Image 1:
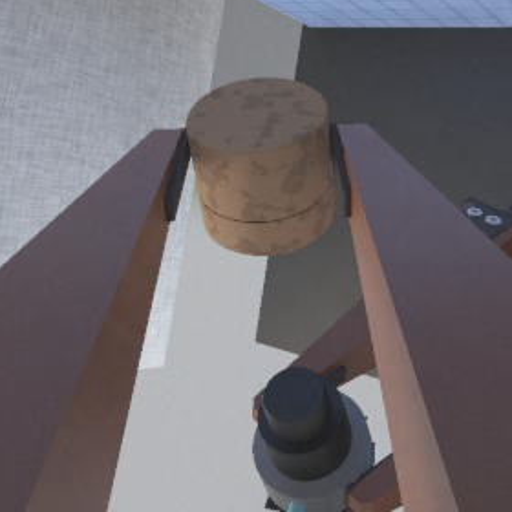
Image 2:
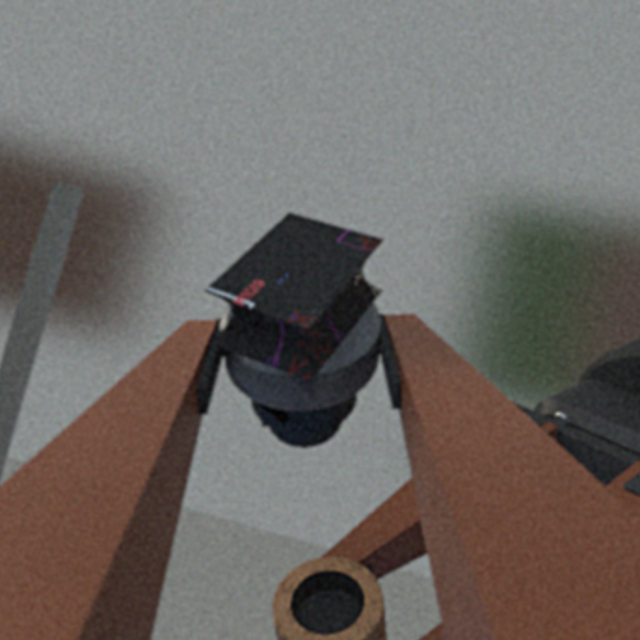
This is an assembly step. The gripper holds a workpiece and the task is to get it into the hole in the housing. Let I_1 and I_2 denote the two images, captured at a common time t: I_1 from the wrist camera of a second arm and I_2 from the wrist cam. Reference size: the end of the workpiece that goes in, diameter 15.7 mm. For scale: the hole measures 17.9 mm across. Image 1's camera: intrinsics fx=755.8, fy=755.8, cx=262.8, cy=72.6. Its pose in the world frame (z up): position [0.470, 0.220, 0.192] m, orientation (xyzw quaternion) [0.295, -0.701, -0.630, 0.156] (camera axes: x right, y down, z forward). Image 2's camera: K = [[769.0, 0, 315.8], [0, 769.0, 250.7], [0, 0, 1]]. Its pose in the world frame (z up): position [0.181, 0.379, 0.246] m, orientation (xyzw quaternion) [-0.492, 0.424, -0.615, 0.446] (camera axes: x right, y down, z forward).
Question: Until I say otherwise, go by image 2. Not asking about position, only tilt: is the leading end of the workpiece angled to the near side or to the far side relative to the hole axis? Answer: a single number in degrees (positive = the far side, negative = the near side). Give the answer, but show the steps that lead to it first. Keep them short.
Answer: Leading end at (305, 419)
30 mm back along its center line: (299, 306)
If it were straight, that would be at (288, 294)
The difference has a component of 11.3 px to the near side
At about 2.74 px/mm, that's 11.3 / 2.74 = 4.1 mm
Its rear end leans asin(4.1 / 30) = 8° that way, so its leading end points to the far side
=> 8
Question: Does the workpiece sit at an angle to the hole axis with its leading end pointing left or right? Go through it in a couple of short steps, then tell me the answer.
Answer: Leading end at (305, 419)
30 mm back along its center line: (299, 306)
If it were straight, that would be at (288, 294)
The difference has a component of 9.4 px right
At about 5.38 px/mm, that's 9.4 / 5.38 = 1.7 mm
Its rear end leans asin(1.7 / 30) = 3° that way, so its leading end points left
=> Left
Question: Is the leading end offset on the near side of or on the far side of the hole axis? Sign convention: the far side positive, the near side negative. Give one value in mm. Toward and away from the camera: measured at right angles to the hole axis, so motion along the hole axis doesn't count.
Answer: 0.0
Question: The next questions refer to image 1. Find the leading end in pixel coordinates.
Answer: (293, 393)
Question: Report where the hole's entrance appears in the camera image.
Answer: (268, 211)
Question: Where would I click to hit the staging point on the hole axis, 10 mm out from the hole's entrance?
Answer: (273, 248)
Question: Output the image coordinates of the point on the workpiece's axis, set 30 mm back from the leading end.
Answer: (319, 465)
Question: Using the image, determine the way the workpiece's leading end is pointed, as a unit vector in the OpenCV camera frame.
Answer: [-0.25, -0.83, -0.50]
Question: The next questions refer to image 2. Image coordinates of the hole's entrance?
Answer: (327, 601)
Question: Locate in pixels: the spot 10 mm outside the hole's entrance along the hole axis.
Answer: (323, 572)
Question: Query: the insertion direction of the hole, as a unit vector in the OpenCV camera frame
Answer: [0.10, 0.88, 0.46]
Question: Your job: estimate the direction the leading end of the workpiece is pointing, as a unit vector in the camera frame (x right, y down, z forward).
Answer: [0.02, 0.82, 0.57]
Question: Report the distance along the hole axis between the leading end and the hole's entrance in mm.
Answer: 55.2 mm
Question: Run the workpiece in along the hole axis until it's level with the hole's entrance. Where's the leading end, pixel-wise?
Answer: (328, 600)
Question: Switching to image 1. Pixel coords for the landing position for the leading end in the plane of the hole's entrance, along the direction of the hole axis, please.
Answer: (269, 212)
